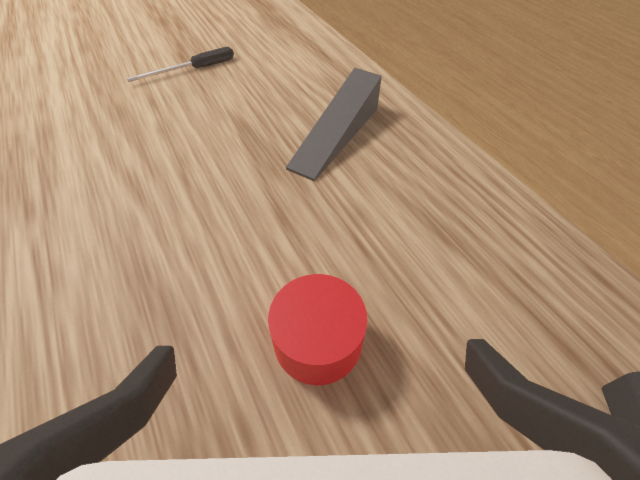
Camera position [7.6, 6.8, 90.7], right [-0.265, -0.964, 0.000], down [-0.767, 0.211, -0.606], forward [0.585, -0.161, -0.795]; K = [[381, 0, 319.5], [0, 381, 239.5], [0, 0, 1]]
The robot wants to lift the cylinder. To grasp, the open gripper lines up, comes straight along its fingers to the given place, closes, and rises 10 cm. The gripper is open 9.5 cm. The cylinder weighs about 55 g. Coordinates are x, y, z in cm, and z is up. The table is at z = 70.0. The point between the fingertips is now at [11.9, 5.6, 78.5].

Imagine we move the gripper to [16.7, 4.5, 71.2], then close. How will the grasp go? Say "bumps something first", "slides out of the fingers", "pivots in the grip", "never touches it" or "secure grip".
secure grip

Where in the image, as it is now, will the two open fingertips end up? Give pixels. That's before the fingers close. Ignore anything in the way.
[231, 321] and [402, 318]

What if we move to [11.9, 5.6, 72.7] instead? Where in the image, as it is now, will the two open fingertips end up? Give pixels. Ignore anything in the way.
[214, 407] and [426, 402]

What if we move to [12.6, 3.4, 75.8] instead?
[251, 356] and [487, 351]

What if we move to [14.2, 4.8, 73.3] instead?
[224, 350] and [425, 346]
